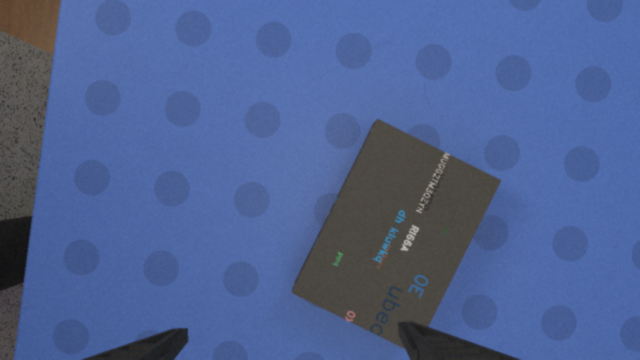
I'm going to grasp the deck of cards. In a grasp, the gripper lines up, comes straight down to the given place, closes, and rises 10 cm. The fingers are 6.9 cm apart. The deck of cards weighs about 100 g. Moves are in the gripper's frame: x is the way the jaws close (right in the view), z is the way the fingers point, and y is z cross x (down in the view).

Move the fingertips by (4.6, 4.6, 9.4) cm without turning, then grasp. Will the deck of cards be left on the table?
Yes

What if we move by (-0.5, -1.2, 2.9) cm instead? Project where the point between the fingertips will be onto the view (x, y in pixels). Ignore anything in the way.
(283, 276)

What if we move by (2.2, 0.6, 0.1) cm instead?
(361, 348)

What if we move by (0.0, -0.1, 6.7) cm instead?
(300, 283)

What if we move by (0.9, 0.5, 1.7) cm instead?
(319, 329)

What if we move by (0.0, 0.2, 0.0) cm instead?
(293, 336)
